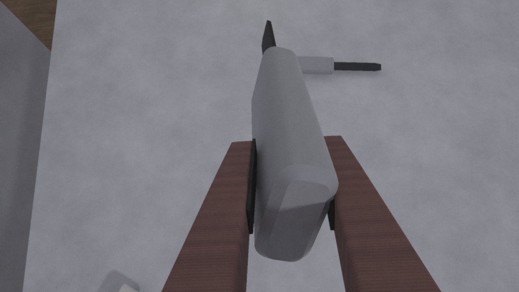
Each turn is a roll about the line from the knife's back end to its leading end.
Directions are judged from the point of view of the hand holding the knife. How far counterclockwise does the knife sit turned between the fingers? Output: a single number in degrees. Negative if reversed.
-19
